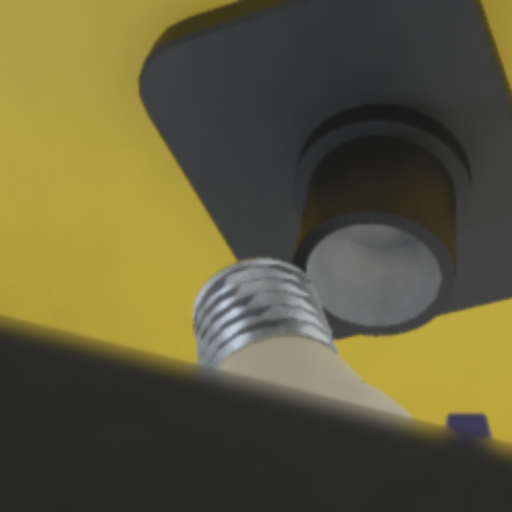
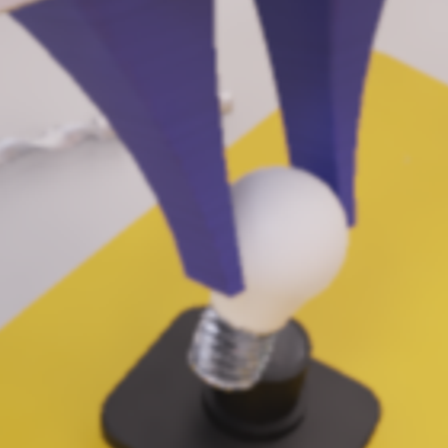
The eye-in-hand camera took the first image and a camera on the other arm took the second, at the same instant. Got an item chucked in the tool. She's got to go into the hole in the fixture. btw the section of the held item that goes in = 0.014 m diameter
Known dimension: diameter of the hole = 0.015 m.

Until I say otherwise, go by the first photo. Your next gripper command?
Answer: Tilt the item's tail end 18 degrees to the left and 7 degrees further from the camera, pivoting on its leading end. Move the item 12 mm to the right and 4 mm nearer to the camera. Then push it straight in.
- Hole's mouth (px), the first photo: [373, 277]
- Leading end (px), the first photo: [254, 305]
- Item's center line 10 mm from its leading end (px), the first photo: [270, 366]
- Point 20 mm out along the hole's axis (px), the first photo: [358, 417]
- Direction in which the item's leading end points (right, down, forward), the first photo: [-0.30, -0.52, 0.80]
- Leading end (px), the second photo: [222, 366]
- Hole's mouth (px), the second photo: [266, 343]
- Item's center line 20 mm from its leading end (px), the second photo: [259, 280]
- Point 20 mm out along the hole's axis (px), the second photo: [282, 273]
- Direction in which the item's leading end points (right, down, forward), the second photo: [-0.27, 0.79, 0.56]
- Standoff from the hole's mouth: 3 mm
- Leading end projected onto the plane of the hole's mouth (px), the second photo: [220, 378]
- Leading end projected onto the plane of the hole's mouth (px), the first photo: [259, 284]
